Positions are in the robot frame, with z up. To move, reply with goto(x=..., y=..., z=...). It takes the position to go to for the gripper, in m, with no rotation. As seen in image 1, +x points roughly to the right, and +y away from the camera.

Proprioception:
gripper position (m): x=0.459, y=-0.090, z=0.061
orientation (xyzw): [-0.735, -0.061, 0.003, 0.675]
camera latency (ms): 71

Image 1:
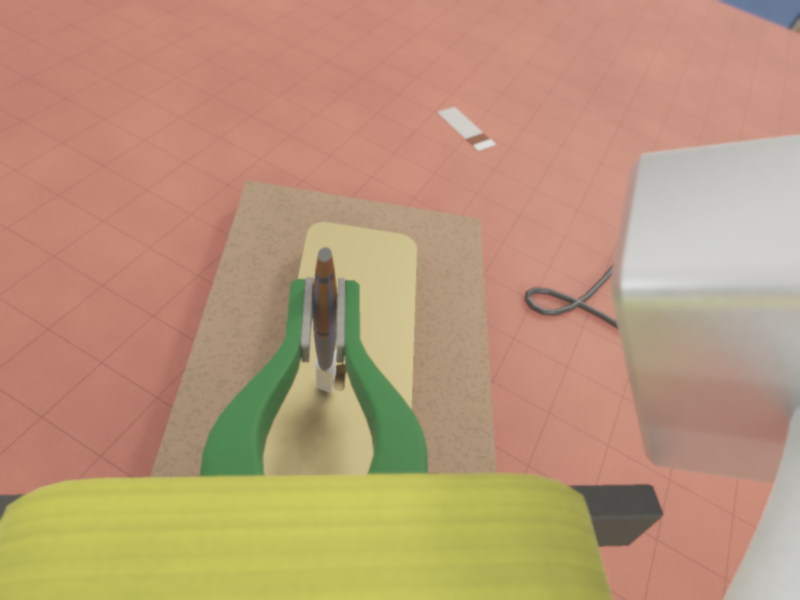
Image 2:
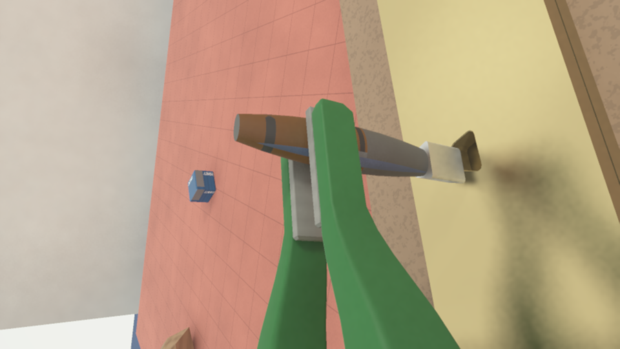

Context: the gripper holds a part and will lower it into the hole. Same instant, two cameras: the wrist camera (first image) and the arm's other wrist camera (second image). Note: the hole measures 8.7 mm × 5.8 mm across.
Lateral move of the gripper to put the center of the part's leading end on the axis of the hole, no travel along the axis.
goto(x=0.461, y=-0.087, z=0.061)
